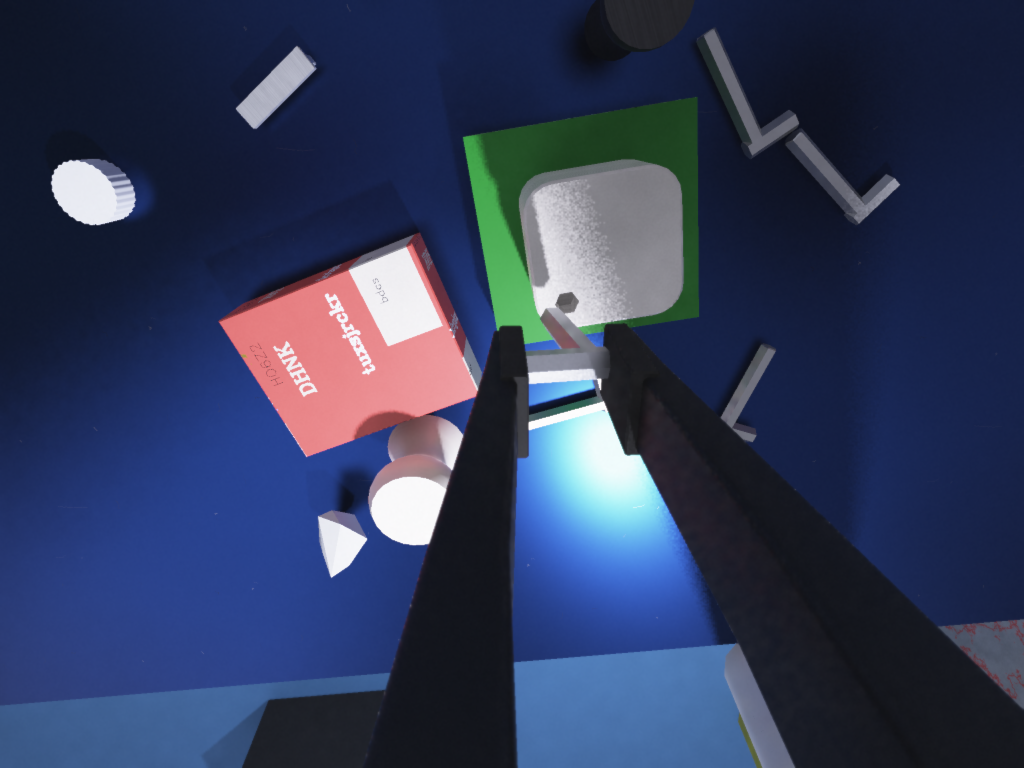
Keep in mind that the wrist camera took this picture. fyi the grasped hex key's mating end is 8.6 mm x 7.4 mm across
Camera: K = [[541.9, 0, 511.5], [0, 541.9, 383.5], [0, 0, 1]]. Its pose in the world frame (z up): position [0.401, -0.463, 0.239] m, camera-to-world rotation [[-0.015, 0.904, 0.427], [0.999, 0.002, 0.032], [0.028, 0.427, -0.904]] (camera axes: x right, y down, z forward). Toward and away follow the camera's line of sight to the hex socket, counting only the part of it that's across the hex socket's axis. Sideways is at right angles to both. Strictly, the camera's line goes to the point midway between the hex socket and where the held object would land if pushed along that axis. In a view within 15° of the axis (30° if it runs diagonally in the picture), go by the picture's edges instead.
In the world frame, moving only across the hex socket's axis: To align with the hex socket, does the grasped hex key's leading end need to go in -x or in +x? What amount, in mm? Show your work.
Move right ≈ 6.8 mm, along [-0.37, 0.93, 0.00]
Move away from the camera ≈ 0.8 mm, along [0.93, 0.37, 0.00]
x: 6.8 × -0.37 + 0.8 × 0.93 = -1.8 mm
Answer: 1.8 mm -x
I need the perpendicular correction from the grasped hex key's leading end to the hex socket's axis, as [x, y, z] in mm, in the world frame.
[-1.8, 6.6, 0.0]
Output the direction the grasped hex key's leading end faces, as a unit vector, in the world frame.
[0.08, -0.11, -0.99]
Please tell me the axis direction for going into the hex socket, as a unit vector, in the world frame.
[0.00, 0.00, -1.00]
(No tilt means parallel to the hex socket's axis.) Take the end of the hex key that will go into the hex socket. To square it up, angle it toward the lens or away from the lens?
Toward the lens
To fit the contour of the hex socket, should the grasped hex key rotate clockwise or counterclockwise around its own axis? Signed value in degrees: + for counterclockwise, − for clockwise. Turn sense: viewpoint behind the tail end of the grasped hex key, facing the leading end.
8
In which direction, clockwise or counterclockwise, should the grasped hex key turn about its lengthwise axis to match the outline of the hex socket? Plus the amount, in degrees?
8° counterclockwise
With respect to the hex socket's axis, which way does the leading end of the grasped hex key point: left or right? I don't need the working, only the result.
left
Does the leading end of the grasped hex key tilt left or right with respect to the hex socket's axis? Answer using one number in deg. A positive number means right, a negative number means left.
-7
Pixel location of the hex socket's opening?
(567, 303)
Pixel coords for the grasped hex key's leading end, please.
(551, 317)
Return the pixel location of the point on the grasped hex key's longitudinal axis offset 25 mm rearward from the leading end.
(568, 338)
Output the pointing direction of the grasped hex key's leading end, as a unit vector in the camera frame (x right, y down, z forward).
[-0.14, -0.35, 0.92]
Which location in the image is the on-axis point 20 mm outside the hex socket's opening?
(574, 320)
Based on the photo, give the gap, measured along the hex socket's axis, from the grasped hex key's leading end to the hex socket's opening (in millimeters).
11.7
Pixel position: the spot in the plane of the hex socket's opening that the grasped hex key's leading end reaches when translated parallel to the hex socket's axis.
(548, 307)
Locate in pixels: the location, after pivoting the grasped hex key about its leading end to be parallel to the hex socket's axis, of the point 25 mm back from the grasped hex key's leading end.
(559, 344)
